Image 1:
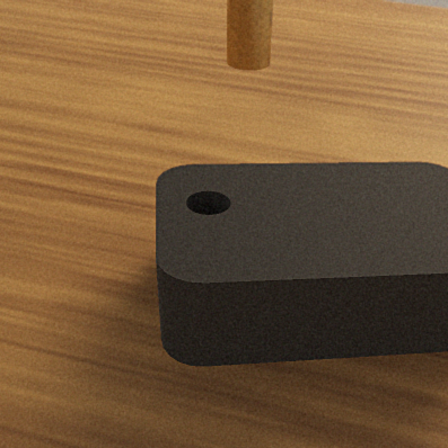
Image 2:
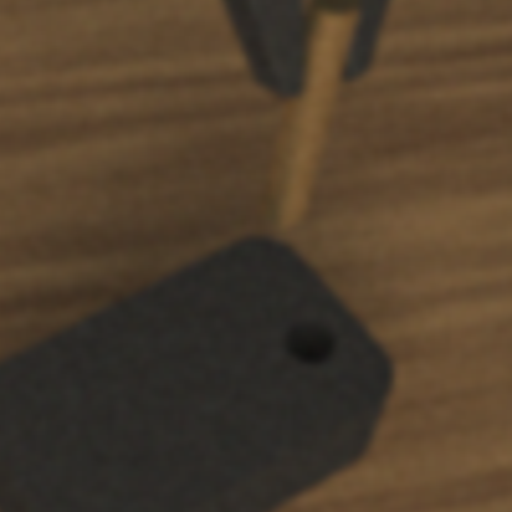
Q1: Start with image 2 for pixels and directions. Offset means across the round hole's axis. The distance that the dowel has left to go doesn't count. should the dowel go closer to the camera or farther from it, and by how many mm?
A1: closer to the camera, 1 mm
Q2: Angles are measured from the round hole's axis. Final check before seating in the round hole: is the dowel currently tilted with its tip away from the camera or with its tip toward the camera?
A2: It is tilted with its tip 2° toward the camera.
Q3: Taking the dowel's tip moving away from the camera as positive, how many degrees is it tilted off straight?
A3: -2°
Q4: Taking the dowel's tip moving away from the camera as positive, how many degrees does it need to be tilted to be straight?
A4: 2°
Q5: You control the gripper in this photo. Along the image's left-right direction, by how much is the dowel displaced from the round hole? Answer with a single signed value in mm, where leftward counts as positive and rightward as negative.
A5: +9 mm
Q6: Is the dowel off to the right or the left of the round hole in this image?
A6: The left
